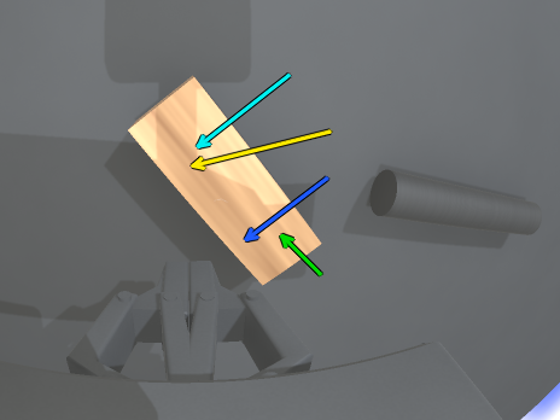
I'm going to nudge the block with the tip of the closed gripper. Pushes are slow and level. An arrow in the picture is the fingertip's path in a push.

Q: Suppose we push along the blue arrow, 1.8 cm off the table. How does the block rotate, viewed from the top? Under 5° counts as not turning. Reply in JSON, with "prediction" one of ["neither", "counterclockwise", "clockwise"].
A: {"prediction": "clockwise"}
